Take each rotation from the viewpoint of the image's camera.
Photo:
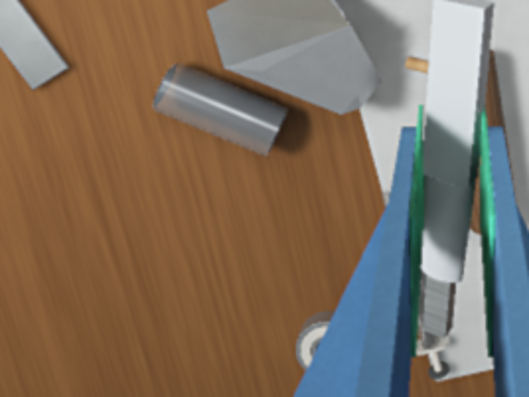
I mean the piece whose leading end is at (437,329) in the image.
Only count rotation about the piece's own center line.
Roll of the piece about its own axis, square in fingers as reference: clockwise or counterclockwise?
Clockwise
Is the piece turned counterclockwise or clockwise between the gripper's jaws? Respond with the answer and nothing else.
Clockwise
